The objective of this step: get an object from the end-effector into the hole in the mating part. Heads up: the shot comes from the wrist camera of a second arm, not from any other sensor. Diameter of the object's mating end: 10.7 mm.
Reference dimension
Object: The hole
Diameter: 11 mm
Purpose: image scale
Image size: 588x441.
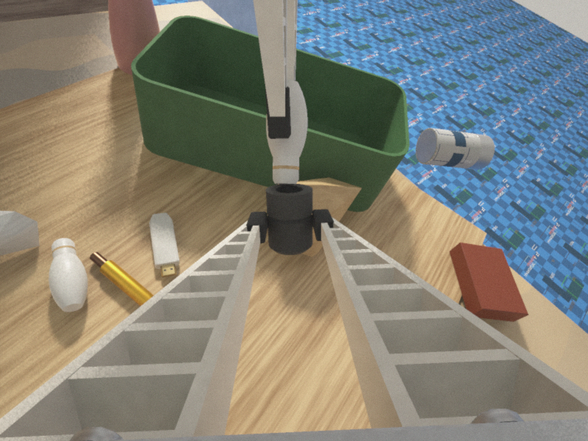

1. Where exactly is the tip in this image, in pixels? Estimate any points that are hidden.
[285, 184]
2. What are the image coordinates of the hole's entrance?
[289, 189]
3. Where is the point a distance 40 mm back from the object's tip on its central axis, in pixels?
[287, 84]
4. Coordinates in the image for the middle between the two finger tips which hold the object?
[284, 129]
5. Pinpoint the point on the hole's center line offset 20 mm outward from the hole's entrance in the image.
[288, 138]
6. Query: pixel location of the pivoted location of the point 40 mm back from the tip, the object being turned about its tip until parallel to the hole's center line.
[282, 78]
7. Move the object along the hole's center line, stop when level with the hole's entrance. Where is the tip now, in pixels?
[285, 187]
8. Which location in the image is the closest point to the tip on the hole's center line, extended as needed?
[289, 185]
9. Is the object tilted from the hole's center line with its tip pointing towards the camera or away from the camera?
towards
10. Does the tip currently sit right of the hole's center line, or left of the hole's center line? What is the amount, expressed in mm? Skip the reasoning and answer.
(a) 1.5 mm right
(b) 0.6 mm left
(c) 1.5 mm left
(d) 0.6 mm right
c
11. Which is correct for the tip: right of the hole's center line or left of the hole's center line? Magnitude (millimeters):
left, 1.5 mm
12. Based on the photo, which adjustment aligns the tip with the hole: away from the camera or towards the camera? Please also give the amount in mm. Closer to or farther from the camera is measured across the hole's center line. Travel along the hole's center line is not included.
towards, 2.9 mm
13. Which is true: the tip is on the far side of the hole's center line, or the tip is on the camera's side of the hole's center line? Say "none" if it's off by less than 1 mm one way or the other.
far side
